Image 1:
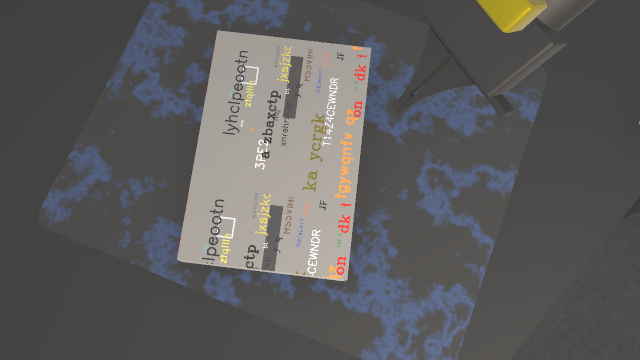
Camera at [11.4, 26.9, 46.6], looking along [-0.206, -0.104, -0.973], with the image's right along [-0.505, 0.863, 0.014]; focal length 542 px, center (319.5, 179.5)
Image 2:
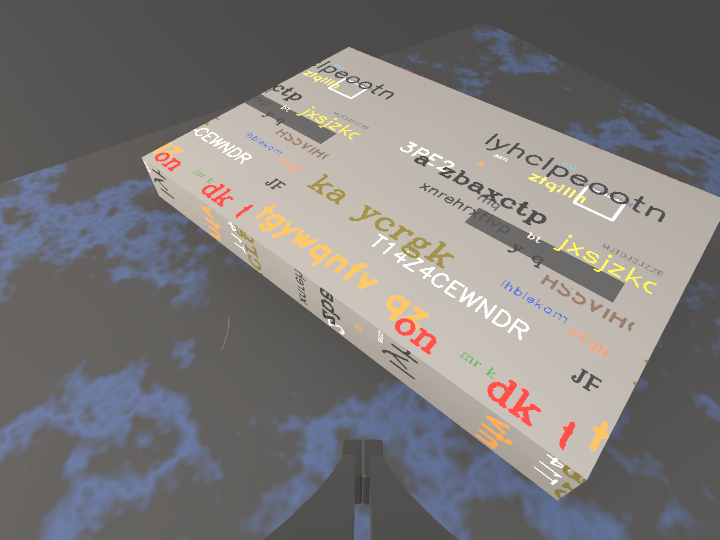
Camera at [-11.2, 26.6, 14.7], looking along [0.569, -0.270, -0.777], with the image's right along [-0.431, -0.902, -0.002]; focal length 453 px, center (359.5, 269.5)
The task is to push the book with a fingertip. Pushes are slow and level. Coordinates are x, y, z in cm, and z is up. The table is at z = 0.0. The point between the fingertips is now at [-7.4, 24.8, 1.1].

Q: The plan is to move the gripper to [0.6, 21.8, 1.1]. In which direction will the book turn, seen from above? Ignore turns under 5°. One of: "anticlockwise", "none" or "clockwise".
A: clockwise

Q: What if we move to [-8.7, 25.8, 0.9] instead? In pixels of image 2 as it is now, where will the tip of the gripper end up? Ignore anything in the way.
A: [350, 514]
